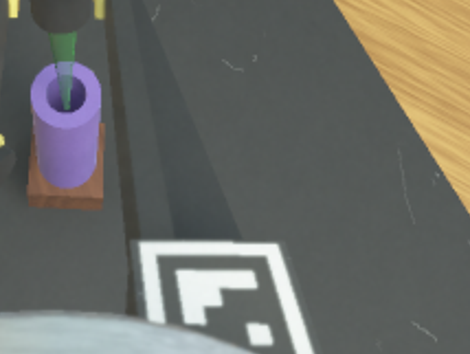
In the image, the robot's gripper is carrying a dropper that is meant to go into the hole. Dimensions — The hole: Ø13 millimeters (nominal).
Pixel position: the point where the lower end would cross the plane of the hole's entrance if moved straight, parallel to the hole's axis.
[66, 108]
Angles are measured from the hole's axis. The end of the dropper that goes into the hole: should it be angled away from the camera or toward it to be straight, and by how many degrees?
Away from the camera, 4.6°
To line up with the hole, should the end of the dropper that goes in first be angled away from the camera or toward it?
away
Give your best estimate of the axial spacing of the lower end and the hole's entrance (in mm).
1 mm
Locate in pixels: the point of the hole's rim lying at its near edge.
[66, 113]
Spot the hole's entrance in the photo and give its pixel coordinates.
[66, 93]
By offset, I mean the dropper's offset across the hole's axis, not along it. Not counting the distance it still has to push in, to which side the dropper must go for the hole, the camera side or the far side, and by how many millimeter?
To the far side, 5 mm.
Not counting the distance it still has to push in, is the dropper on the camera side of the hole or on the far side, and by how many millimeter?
On the camera side, 5 mm.
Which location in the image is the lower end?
[66, 107]
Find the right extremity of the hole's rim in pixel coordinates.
[86, 93]
